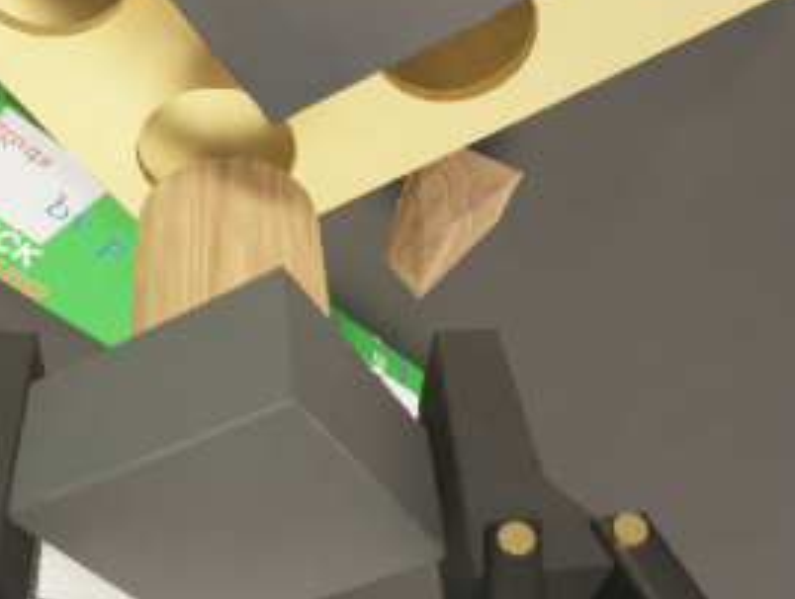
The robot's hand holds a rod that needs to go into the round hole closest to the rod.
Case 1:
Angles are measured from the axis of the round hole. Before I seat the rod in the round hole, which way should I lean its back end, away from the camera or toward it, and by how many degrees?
Away from the camera, by 3 degrees.

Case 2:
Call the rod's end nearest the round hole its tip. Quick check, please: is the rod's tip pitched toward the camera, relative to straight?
No

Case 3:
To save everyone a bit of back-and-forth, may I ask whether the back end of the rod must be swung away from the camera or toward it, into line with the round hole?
Away

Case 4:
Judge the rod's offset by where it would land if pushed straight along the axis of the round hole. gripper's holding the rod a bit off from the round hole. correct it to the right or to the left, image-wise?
to the left

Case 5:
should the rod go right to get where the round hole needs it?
no

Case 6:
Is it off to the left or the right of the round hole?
right

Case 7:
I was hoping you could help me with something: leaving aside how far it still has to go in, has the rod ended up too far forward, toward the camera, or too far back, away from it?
forward

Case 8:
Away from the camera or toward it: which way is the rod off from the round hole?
toward
